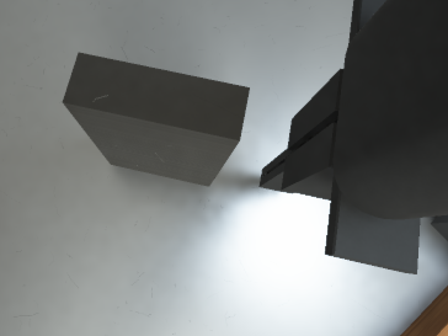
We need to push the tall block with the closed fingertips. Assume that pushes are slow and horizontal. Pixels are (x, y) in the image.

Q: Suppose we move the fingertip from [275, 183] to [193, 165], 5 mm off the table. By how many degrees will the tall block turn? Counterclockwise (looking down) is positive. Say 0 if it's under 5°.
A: 0

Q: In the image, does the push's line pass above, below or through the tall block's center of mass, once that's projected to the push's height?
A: Through it

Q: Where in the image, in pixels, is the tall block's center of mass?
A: [160, 136]
